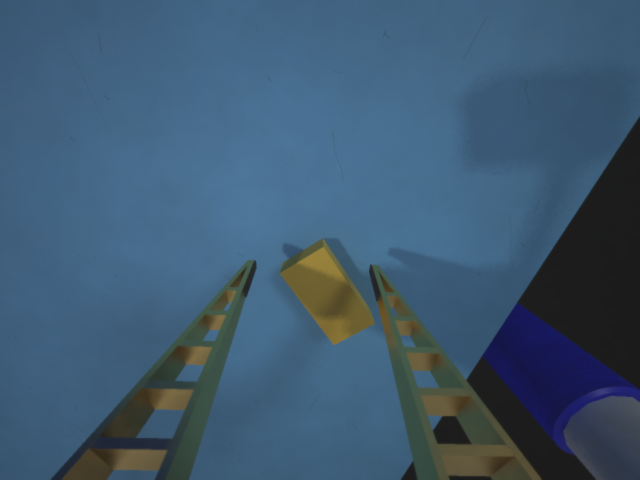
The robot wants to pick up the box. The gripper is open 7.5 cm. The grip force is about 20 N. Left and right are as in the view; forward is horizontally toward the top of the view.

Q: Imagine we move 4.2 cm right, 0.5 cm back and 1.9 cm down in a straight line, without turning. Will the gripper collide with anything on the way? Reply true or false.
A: true
